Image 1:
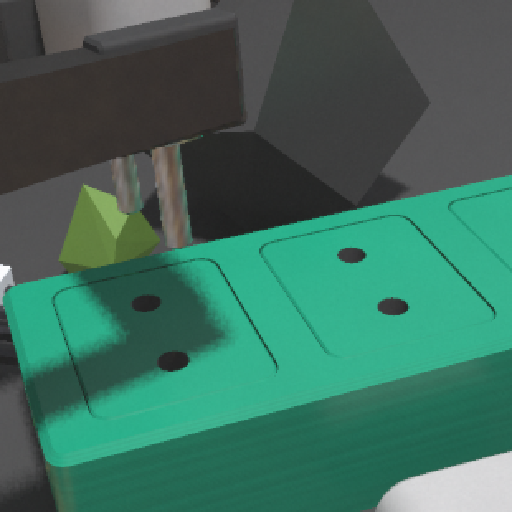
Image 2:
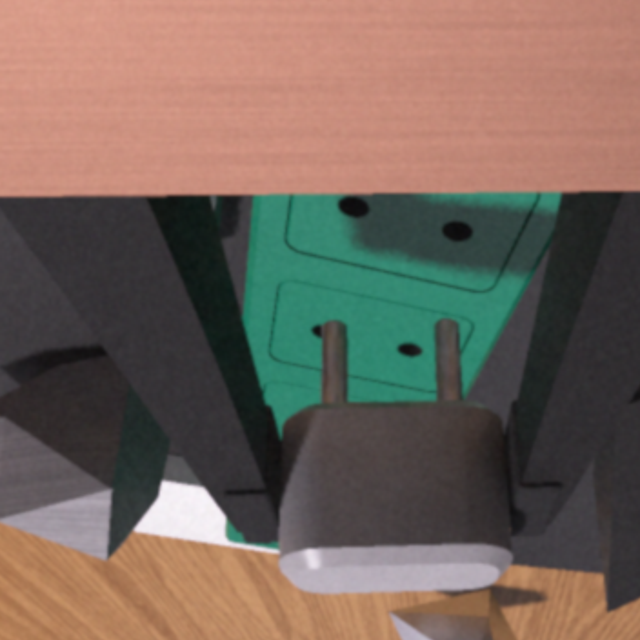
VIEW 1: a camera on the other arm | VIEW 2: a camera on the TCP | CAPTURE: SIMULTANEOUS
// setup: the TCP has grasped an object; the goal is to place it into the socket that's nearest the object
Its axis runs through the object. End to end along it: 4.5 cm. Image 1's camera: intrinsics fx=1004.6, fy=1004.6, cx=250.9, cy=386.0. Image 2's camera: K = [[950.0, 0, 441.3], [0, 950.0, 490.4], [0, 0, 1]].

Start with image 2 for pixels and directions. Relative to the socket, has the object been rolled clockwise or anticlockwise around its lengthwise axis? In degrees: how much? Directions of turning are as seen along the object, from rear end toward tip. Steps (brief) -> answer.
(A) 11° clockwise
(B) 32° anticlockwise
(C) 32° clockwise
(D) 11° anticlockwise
Across its tip, its midline runs from (322, 325) to (458, 323)
Matched to the socket, that would run from (322, 317) to (456, 330)
So it's rolled about 11° anticlockwise
Answer: D
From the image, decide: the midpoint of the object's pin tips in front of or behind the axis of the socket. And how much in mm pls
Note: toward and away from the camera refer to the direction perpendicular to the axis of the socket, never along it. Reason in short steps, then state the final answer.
Image 2: tip at (390, 324), socket at (406, 219)
Image 1: tip at (153, 227), socket at (159, 331)
Let g be the gap along the axis, d the offset away from image 2's camera, and s the offset to the right in image 2
s ≈ -0.2 mm
In image 2 it looks 17.4 mm out along the axis: 0.77 g + 0.64 d = 17.4
In image 1 it looks 1.5 mm across the axis (right is positive): 0.96 d - 0.29 s = 1.5
Solving: g = 21.3 mm, d = 1.5 mm
Answer: behind, 1.5 mm
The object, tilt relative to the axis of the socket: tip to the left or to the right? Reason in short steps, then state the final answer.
Tip at (390, 324)
30 mm back along its center line: (394, 486)
If it were straight, that would be at (368, 483)
The difference has a component of 25.9 px to the right
At about 6.33 px/mm, that's 25.9 / 6.33 = 4.1 mm
Its rear end leans asin(4.1 / 30) = 8° that way, so its tip points to the left
Answer: left
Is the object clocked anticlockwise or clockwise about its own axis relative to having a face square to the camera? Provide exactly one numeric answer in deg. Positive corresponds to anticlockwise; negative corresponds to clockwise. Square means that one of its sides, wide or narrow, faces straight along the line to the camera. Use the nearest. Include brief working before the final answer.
Across its tip, its midline runs from (322, 325) to (458, 323)
Square to the camera, that would run from (322, 325) to (458, 323)
So it's rolled about 0°
Answer: 0
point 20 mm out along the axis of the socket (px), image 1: (146, 235)
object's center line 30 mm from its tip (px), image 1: (125, 44)
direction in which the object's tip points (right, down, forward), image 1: [0.09, 0.84, 0.53]
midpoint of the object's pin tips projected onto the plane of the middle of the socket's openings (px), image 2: (404, 224)
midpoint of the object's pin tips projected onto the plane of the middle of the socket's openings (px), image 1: (166, 329)
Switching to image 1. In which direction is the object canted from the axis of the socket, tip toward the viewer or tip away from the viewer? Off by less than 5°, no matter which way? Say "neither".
toward
